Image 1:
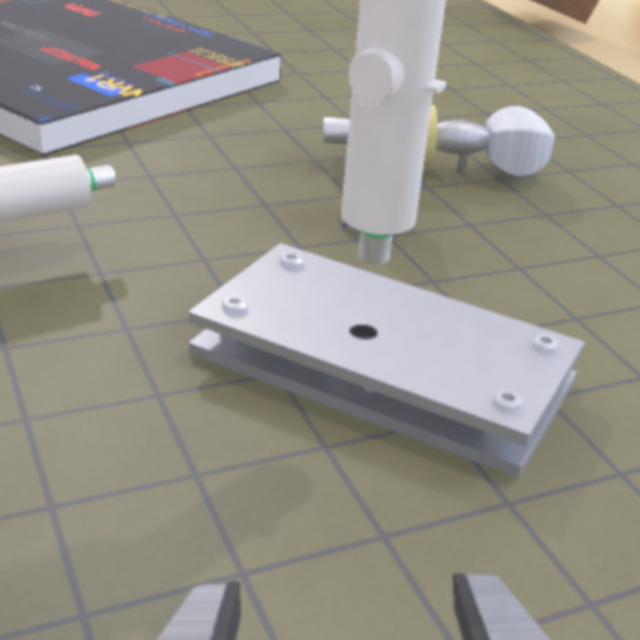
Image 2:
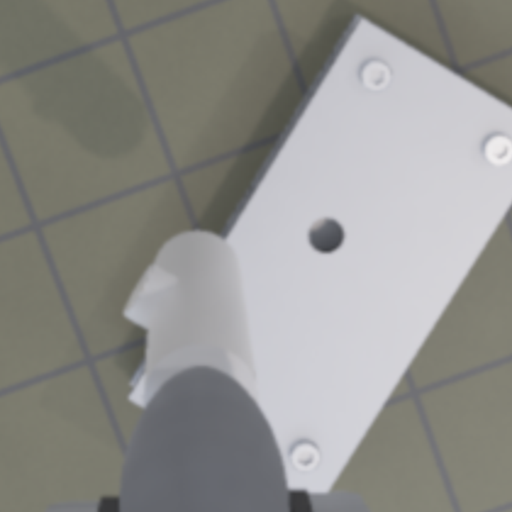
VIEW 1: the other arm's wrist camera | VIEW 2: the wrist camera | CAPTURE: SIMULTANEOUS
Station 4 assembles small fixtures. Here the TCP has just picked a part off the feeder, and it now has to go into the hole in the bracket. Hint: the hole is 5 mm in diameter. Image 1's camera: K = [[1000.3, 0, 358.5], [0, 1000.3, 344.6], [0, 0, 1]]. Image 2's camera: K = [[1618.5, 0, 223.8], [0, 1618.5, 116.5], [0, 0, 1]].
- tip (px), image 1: (373, 257)
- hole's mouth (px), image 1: (363, 331)
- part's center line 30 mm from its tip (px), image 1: (397, 45)
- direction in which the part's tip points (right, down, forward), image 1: [-0.09, 0.83, 0.55]
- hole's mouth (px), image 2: (326, 235)
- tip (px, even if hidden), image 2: (196, 261)
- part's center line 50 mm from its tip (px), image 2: (200, 392)
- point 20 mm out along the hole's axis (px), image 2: (340, 271)
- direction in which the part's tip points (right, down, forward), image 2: [-0.02, -0.15, 0.99]
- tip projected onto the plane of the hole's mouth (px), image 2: (195, 219)
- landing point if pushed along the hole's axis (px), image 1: (358, 393)

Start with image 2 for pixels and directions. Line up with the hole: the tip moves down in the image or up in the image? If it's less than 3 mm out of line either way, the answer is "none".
none

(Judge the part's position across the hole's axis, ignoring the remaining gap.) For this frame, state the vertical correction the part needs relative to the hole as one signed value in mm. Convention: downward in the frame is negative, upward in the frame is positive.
-2.3 mm

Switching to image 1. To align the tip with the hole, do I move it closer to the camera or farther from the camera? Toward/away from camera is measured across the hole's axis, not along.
farther

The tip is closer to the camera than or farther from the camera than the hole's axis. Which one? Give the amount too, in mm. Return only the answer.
closer, 17.8 mm
